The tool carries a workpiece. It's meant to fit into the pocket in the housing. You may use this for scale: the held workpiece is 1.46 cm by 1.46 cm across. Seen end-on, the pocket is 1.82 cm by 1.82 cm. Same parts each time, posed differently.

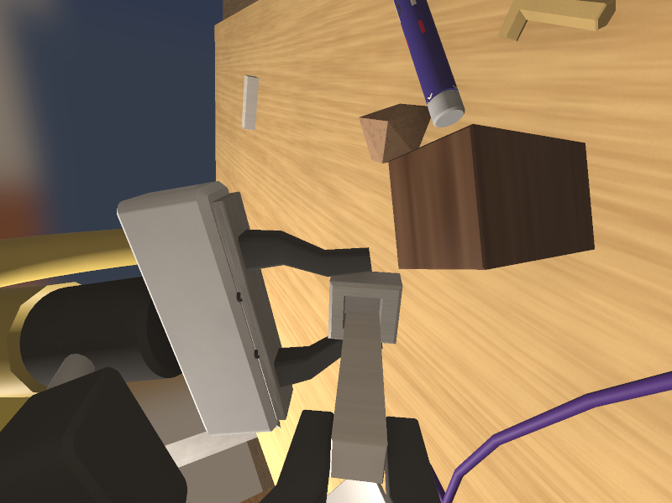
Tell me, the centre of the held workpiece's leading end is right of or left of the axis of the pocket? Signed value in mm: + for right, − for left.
0
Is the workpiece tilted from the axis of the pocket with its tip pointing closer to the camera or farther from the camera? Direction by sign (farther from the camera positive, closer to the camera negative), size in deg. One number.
0
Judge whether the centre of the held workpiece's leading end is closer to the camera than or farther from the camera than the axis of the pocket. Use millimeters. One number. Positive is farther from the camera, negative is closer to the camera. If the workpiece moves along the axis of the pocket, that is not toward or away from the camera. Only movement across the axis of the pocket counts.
0

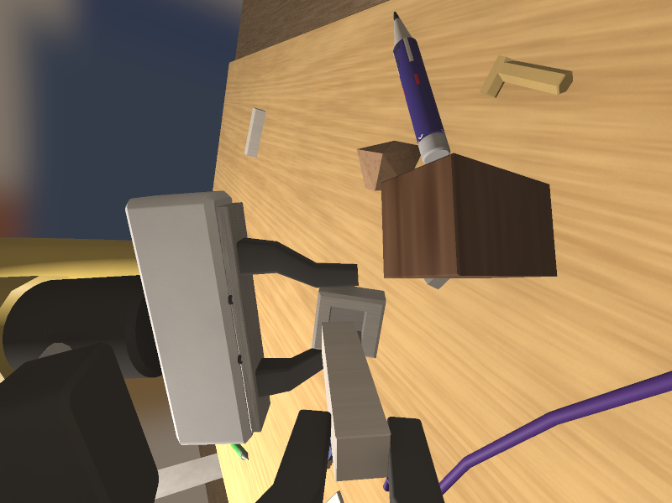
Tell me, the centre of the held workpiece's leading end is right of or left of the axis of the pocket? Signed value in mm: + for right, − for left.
-4
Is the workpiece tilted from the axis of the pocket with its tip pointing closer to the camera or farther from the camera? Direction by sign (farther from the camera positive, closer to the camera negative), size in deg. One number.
0
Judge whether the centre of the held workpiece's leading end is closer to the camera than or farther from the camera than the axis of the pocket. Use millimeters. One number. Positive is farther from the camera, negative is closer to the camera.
-2

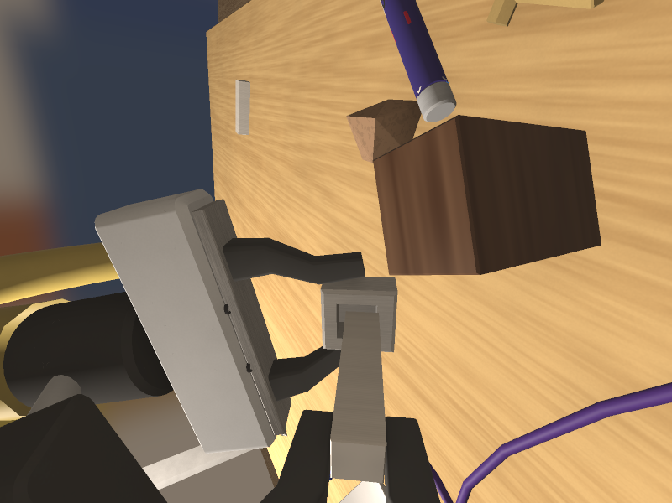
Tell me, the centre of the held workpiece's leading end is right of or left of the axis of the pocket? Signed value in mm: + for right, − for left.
2
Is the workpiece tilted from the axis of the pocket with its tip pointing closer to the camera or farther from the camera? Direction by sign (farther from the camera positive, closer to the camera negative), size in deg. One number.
0
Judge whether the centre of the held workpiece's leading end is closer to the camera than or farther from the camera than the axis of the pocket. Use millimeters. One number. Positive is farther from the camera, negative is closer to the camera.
1

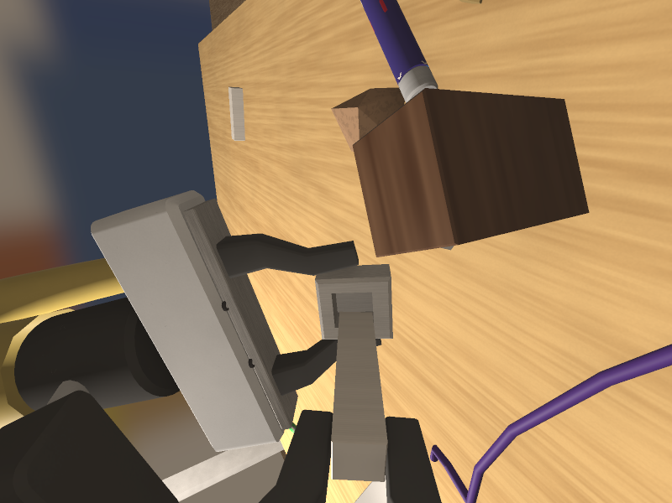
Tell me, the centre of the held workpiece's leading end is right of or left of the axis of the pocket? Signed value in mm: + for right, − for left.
2
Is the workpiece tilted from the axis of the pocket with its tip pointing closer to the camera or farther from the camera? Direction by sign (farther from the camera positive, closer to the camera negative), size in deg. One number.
0
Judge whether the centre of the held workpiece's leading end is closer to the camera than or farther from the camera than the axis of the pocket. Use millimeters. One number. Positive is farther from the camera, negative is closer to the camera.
6

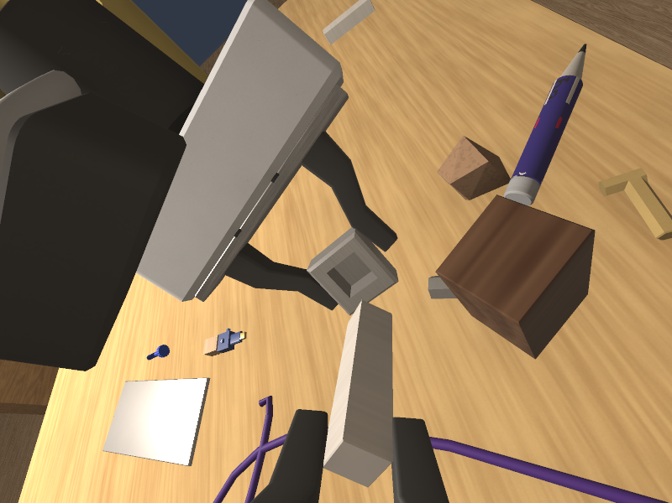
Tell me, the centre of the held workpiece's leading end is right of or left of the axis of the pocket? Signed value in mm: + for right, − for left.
9
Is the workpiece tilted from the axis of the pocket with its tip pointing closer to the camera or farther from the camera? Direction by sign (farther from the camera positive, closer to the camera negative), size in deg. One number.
-5
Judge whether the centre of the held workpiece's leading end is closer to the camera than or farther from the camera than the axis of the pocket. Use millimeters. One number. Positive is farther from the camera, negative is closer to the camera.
10

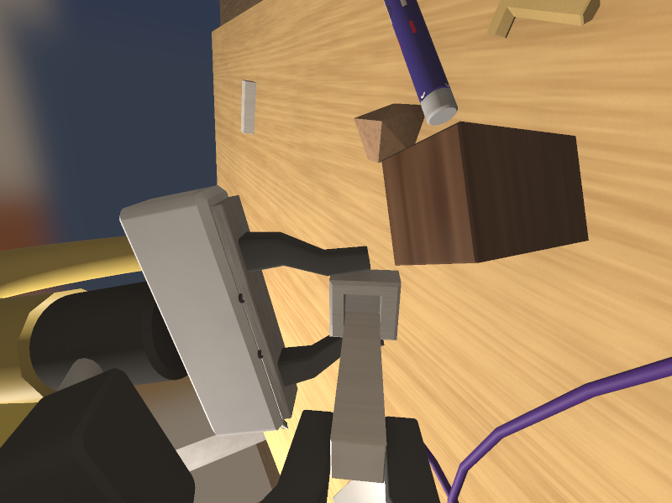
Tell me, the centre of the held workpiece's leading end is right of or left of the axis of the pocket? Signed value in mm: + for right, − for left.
0
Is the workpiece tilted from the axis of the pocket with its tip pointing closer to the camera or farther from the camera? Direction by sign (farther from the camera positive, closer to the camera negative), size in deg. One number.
0
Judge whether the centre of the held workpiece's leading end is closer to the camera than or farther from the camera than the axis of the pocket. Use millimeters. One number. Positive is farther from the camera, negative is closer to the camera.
0

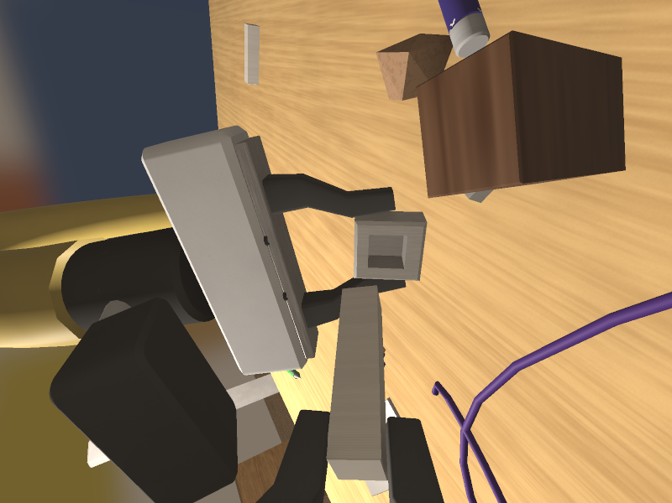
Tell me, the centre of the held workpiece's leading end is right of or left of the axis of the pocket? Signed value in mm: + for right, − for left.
-12
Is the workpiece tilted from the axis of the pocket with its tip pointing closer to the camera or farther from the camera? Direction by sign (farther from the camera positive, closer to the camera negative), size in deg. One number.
-10
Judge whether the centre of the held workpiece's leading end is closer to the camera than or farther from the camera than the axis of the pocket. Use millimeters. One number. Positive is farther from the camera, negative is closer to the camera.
8

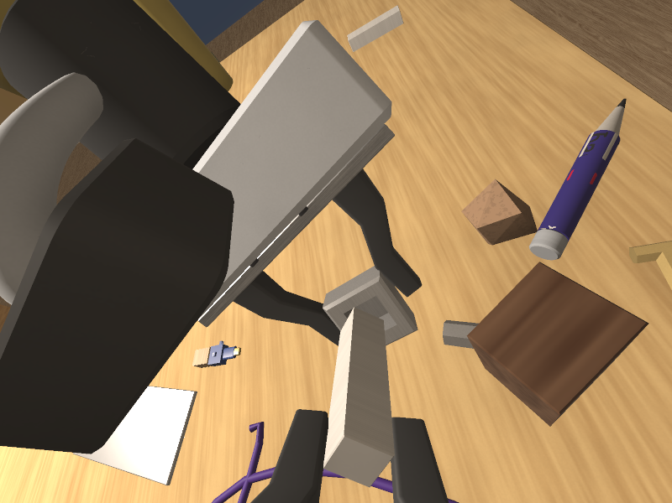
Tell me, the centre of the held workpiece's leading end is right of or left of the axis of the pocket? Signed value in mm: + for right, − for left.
-4
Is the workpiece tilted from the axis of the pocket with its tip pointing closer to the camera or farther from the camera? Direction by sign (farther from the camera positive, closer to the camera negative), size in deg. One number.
0
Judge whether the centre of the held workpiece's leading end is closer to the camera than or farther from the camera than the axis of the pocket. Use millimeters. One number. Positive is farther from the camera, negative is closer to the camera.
-1
